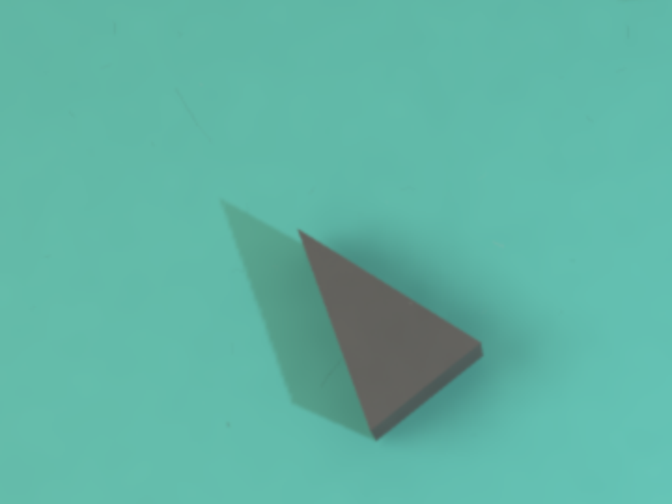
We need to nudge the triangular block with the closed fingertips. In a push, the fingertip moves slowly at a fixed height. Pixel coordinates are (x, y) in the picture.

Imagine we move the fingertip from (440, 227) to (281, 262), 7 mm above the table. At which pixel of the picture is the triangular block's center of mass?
(385, 340)

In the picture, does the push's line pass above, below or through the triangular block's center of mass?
Above it

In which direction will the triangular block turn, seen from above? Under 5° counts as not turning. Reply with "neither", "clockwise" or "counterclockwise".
counterclockwise
